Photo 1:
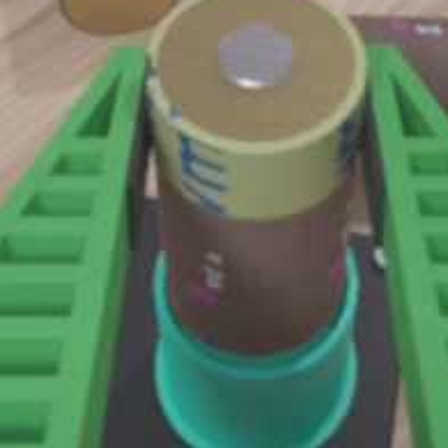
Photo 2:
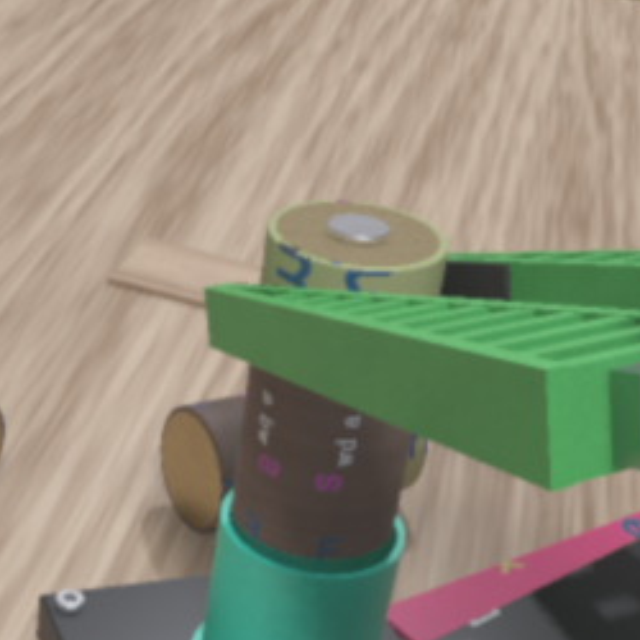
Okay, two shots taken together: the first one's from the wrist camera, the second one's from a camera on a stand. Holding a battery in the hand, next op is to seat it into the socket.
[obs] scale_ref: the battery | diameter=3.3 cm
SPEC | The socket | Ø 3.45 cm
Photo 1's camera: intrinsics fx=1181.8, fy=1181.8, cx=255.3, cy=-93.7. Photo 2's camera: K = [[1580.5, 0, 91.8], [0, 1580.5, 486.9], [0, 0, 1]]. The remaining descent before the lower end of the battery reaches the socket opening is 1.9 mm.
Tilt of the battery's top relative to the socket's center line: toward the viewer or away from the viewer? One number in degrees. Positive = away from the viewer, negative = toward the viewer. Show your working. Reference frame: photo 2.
Leading end at (312,514)
50 mm back along its center line: (348,287)
If it were straight, that would be at (354,292)
The difference has a component of 4.3 px away from the viewer
At about 2.36 px/mm, that's 4.3 / 2.36 = 1.8 mm
Its top leans asin(1.8 / 50) = 2° that way, so its leading end points toward the viewer
So: 2
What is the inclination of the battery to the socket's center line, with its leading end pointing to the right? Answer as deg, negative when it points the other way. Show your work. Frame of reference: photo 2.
Leading end at (312,514)
50 mm back along its center line: (348,287)
If it were straight, that would be at (354,292)
The difference has a component of 6.9 px to the left
At about 5.46 px/mm, that's 6.9 / 5.46 = 1.3 mm
Its top leans asin(1.3 / 50) = 1° that way, so its leading end points to the right
So: 1
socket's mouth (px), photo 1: (255,278)
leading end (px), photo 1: (254,272)
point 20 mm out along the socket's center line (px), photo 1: (255,223)
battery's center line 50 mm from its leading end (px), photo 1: (255,104)
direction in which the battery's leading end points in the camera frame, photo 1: [0.00, 0.73, 0.68]
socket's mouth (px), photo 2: (312,522)
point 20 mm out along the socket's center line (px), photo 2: (328,439)
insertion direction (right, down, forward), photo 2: [-0.08, 0.83, 0.56]
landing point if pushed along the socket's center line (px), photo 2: (310,522)
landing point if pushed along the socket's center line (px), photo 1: (254,277)
